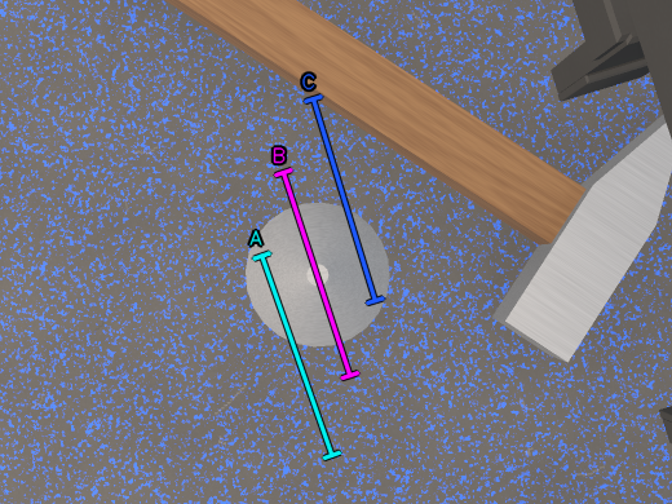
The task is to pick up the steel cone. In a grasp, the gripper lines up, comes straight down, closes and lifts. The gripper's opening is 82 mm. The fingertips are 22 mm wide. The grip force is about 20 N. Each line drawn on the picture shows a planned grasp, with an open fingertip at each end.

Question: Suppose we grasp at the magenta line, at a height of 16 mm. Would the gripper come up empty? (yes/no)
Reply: yes
